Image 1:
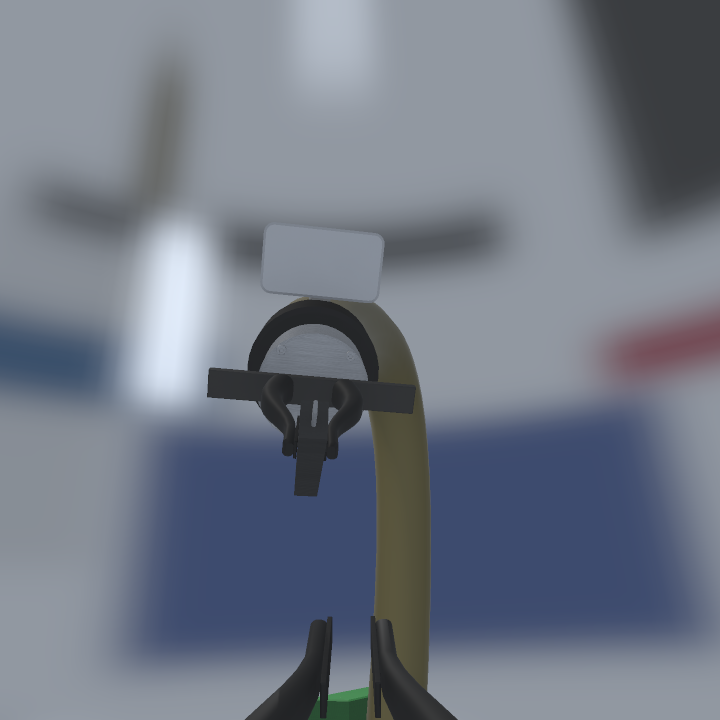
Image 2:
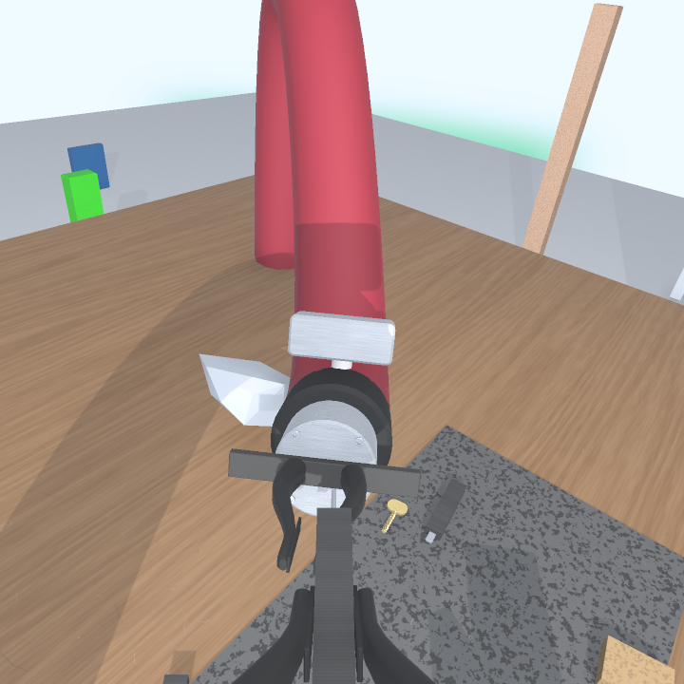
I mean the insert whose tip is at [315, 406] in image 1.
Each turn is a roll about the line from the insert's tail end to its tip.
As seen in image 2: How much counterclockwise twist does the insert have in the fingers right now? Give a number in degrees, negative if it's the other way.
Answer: -1
